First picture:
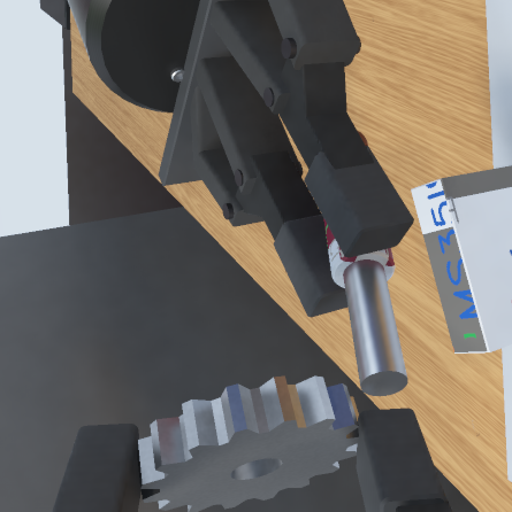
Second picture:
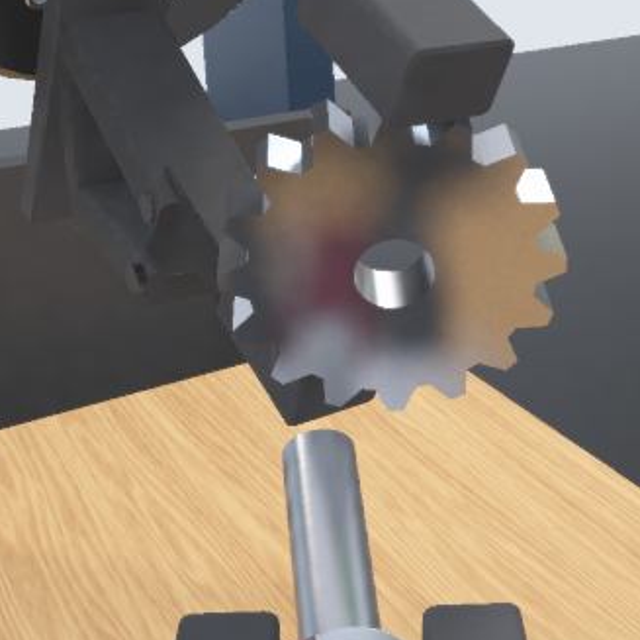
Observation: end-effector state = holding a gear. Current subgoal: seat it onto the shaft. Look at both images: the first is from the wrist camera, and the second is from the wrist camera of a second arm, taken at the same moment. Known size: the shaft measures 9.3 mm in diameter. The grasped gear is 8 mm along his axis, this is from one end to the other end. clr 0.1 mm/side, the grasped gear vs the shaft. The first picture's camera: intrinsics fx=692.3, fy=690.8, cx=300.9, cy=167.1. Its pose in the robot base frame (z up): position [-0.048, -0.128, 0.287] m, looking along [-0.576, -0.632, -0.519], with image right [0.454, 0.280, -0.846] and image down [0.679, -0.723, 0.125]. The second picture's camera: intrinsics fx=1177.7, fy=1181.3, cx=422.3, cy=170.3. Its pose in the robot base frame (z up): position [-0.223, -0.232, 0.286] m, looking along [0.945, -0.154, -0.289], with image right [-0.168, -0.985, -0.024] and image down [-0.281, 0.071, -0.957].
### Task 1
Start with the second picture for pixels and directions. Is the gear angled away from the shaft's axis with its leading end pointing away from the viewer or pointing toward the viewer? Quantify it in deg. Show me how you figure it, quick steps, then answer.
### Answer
Leading end at [394, 274]
10 mm back along its center line: [388, 229]
If it were straight, that would be at [382, 217]
The difference has a component of 11.9 px away from the viewer
At about 5.84 px/mm, that's 11.9 / 5.84 = 2.0 mm
Its rear end leans asin(2.0 / 10) = 12° that way, so its leading end points toward the viewer
So: 12° toward
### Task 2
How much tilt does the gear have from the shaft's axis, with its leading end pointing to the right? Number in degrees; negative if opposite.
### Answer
-3
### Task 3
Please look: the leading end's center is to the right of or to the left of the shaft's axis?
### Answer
right
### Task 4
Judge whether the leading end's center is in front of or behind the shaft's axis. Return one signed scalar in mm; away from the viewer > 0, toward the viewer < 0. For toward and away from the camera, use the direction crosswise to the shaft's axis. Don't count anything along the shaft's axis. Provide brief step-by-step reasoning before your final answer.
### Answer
The second picture: leading end at [394, 274], shaft at [318, 452]
The first picture: leading end at [248, 428], shaft at [384, 383]
Let g be the gap along the axis, d the offset away from the second picture's camera, and s the offset to the right in the second picture
s ≈ 12.6 mm
In the second picture it looks 19.0 mm out along the axis: 0.8 g - 0.59 d + 0.03 s = 19.0
In the first picture it looks 3.9 mm out along the axis: 0.87 g + 0.26 d + 0.41 s = 3.9
Solving: g = 5.7 mm, d = -23.9 mm
So: -23.9
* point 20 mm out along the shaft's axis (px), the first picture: [403, 487]
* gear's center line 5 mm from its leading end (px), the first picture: [253, 454]
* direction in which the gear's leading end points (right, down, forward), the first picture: [-0.25, -0.74, 0.63]
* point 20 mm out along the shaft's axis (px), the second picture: [304, 334]
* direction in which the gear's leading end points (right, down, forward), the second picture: [0.10, 0.48, -0.87]
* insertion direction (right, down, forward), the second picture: [0.16, 0.64, -0.75]
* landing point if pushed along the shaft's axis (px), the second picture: [401, 309]
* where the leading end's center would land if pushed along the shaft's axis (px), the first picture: [247, 400]
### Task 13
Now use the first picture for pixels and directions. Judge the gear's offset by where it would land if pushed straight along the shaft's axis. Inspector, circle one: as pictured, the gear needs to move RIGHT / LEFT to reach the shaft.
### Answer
Right
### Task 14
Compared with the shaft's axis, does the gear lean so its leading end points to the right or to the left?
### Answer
left
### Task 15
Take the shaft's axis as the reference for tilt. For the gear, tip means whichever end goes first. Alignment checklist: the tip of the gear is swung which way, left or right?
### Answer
left
